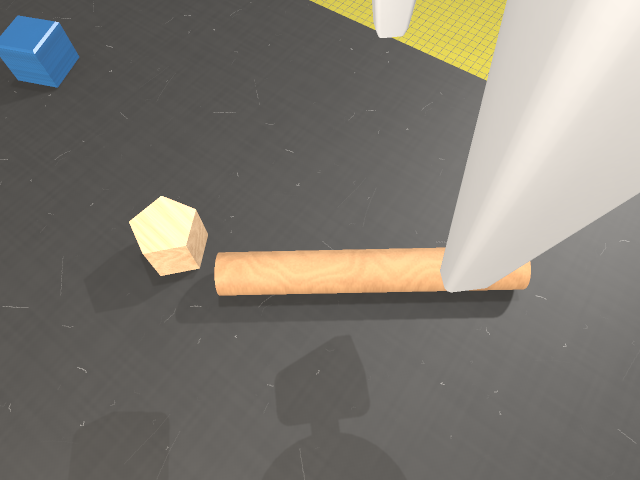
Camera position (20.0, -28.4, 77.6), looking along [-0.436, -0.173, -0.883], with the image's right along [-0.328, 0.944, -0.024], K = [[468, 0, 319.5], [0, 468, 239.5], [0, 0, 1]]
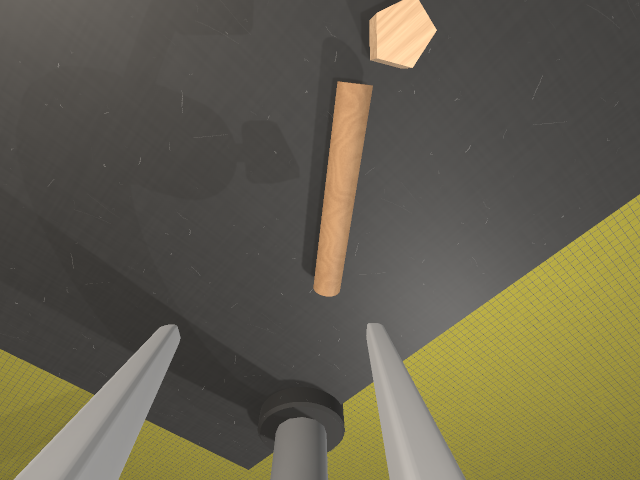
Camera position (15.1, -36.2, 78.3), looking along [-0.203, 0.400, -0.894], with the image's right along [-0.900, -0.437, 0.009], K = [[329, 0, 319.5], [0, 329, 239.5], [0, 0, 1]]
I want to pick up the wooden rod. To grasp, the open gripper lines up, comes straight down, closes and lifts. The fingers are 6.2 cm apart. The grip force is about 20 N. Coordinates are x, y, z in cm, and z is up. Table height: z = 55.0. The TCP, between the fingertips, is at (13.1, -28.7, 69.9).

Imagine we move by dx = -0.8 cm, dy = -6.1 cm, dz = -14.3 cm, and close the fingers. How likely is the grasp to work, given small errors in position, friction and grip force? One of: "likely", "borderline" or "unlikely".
likely

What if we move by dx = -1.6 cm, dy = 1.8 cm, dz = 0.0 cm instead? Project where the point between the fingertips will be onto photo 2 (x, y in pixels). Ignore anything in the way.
(295, 379)

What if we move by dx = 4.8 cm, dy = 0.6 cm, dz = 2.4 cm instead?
(68, 349)

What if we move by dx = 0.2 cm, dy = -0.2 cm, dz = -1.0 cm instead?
(274, 306)

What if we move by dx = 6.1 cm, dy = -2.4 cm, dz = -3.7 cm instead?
(154, 158)
